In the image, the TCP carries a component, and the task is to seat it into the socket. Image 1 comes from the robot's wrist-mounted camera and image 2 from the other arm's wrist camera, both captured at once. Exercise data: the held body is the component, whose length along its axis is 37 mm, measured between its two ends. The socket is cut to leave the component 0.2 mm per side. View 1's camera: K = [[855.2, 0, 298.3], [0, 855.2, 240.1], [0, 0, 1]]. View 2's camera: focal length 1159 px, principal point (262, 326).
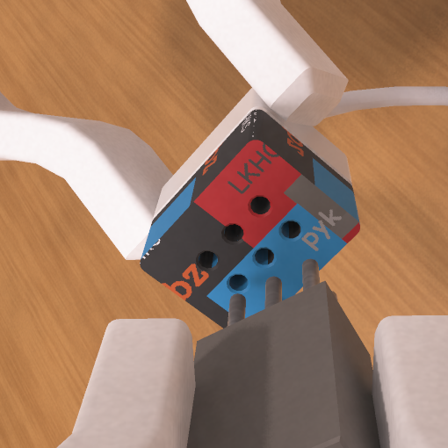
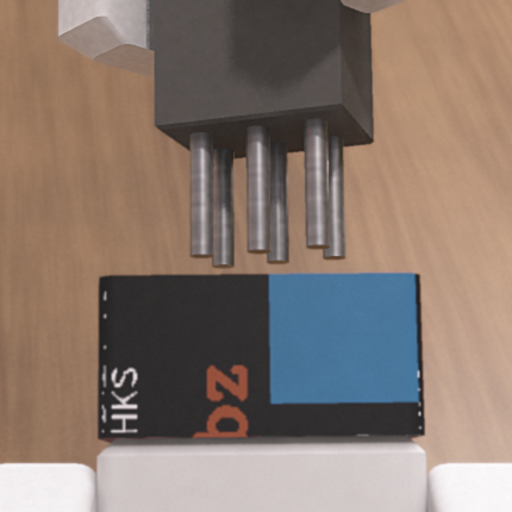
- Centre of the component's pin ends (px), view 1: (283, 298)
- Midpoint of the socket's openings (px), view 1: (249, 245)
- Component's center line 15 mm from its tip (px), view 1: (284, 369)
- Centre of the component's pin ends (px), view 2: (268, 257)
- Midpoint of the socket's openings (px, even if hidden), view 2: (258, 294)
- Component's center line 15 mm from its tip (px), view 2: (266, 87)
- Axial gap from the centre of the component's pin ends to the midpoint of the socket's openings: 4 mm
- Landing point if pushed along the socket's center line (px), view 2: (269, 307)
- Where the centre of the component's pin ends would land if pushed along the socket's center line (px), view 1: (283, 281)
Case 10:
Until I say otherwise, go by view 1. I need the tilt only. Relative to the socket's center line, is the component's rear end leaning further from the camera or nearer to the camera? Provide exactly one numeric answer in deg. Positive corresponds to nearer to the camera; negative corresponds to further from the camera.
0.0
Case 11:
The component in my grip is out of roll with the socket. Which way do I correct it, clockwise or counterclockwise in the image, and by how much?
Counterclockwise, by 19.9°.
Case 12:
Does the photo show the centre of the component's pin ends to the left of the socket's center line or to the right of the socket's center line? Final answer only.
Right
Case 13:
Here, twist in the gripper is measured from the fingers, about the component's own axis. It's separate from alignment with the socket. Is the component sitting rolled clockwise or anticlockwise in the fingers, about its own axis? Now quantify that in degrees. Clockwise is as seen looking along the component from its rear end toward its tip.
Anticlockwise, 28.1°
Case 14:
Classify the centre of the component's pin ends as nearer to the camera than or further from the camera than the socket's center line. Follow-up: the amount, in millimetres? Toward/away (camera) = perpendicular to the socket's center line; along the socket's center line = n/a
Further, 5 mm
